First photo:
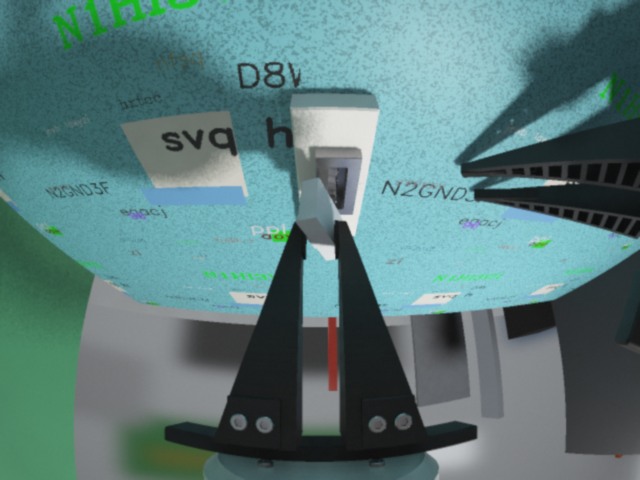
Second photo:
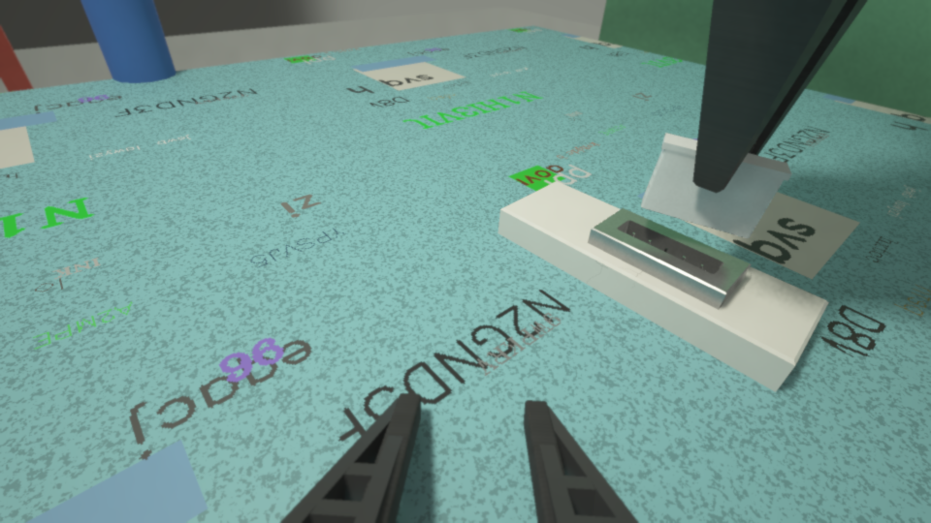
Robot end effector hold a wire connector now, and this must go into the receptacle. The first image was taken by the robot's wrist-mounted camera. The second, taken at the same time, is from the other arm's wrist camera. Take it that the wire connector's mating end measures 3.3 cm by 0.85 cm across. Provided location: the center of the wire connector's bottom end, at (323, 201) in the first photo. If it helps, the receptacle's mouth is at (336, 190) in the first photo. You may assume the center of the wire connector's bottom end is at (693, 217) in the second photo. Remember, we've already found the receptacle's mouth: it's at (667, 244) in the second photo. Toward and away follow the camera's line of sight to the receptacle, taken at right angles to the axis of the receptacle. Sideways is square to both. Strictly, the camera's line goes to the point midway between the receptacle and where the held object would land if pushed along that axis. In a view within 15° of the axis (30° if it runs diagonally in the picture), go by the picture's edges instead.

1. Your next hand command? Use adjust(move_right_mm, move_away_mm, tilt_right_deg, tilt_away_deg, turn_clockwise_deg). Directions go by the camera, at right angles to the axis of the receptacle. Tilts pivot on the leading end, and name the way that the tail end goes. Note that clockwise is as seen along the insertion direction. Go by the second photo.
adjust(-4.0, -5.9, -4, -2, 22)
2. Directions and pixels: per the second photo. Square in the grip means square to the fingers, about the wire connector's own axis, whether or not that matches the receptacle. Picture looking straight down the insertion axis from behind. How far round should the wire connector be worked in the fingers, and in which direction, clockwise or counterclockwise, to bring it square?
22° clockwise
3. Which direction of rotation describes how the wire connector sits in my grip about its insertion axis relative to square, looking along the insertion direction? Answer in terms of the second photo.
Counterclockwise
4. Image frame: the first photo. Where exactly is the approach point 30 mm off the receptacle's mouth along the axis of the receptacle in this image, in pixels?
(339, 242)
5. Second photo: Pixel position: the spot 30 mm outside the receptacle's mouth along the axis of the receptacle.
(700, 160)
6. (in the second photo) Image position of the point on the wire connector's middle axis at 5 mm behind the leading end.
(699, 204)
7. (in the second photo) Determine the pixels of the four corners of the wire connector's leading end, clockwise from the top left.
(642, 197), (746, 226), (748, 239), (640, 207)
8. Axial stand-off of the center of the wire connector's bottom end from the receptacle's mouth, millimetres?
9 mm
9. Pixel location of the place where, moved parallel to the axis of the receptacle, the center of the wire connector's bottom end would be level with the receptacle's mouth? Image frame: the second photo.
(683, 240)
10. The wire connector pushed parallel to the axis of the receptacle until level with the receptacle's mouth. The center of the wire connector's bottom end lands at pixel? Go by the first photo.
(323, 187)
